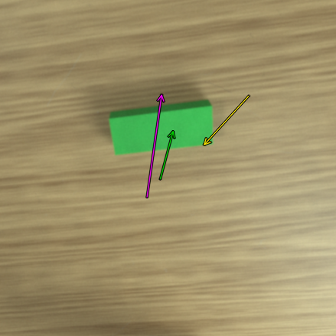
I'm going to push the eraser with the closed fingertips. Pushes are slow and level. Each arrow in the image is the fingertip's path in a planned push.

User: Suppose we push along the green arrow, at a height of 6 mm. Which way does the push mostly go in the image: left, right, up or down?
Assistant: up

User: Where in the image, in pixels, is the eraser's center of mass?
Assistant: (160, 127)

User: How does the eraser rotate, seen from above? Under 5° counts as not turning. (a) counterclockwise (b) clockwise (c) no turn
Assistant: a
